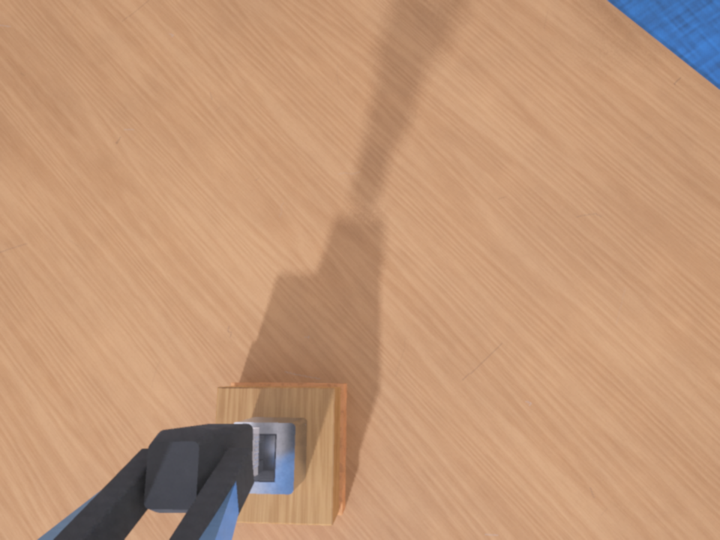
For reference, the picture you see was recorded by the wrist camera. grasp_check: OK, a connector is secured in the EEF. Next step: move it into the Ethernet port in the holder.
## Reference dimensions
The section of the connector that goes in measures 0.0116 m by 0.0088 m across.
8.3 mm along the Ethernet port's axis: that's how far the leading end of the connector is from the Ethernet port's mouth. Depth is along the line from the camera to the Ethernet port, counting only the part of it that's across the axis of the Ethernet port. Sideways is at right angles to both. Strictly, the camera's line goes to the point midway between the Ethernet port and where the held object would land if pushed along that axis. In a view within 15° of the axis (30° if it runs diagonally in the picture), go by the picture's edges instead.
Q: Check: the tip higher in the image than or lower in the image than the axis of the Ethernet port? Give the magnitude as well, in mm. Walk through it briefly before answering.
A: Tip at x=246, y=450, Ethernet port at x=262, y=457
Gap along the axis ≈ 8.3 mm
Pushed straight in, it lands at x=255, y=446
Its miss has a component of 13.2 px up in the image
Scale that way ≈ 3.72 px/mm
Offset = 13.2 / 3.72 = 3.5 mm
=> Higher, 3.5 mm

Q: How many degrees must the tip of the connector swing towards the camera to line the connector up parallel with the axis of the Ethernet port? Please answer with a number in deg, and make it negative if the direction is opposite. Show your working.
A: If it were straight, the connector would be seen about 18° from end-on
It's seen about 18° from end-on
Its back end leans 18 - 18 = 0°
=> 0

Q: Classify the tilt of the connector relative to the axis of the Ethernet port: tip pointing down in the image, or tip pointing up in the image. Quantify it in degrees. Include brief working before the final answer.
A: Tip at x=246, y=450
30 mm back along its center line: x=201, y=465
If it were straight, that would be at x=204, y=471
The difference has a component of 6.7 px up in the image
At about 4.97 px/mm, that's 6.7 / 4.97 = 1.3 mm
Its back end leans asin(1.3 / 30) = 2° that way, so its tip points down in the image
=> Down, 2°
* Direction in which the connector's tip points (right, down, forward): [0.10, 0.24, 0.97]
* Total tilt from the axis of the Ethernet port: 3°
